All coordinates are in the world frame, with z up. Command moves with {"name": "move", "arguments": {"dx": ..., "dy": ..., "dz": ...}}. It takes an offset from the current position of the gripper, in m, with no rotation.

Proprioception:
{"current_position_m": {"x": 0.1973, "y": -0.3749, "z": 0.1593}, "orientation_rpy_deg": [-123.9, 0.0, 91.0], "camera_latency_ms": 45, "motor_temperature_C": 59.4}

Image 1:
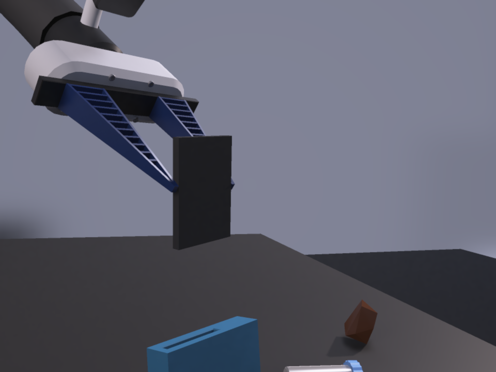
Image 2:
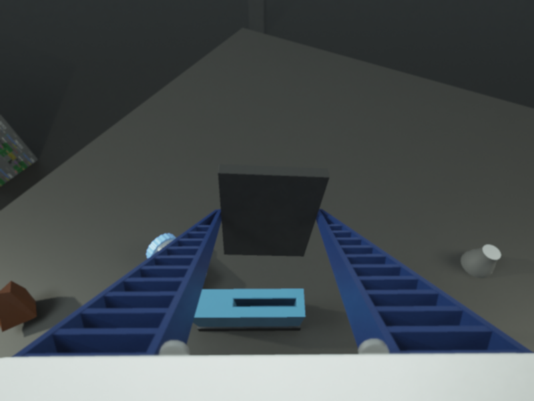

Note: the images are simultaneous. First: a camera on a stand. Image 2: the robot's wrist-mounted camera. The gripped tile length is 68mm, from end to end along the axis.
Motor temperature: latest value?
59.4 C
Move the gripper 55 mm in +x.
{"name": "move", "arguments": {"dx": 0.0550, "dy": 0.0000, "dz": 0.0000}}
